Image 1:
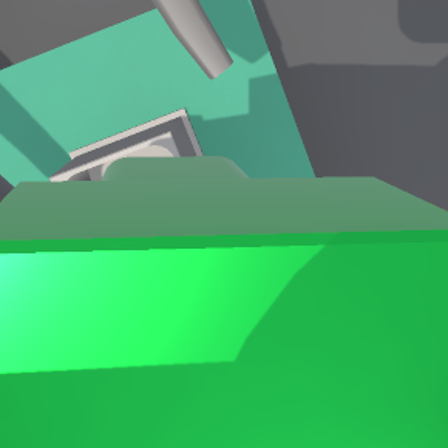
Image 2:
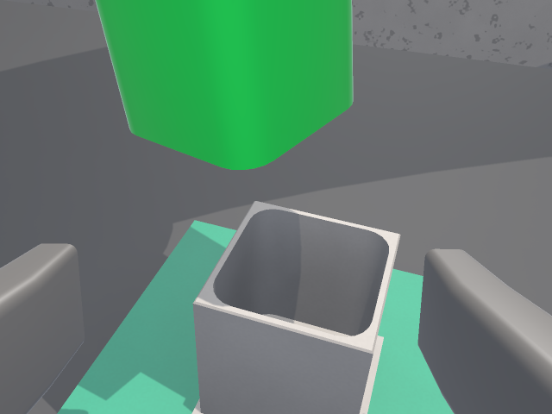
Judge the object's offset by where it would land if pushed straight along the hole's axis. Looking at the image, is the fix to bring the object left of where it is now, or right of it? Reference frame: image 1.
The fix is to bring it left.
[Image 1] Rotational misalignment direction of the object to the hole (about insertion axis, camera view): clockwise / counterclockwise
clockwise
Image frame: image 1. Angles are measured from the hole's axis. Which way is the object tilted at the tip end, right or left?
Left
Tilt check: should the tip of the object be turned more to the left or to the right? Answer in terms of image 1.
right
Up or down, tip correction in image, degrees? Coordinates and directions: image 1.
Up 3°
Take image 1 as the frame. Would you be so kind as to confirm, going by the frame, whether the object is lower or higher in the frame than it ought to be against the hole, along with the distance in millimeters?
Higher, 5.5 mm
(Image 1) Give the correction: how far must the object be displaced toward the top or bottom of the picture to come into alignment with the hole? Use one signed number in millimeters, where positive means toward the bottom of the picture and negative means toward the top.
+5.5 mm
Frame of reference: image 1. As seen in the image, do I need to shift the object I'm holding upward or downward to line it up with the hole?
downward
